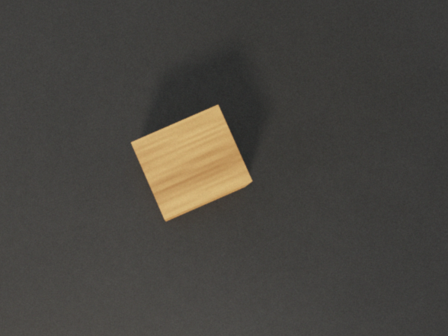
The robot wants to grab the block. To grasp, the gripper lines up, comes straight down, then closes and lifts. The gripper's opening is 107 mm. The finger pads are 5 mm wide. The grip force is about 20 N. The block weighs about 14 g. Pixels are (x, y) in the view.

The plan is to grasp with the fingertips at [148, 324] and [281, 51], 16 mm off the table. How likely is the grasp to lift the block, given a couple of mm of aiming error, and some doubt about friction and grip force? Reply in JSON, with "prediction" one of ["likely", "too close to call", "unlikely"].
{"prediction": "unlikely"}
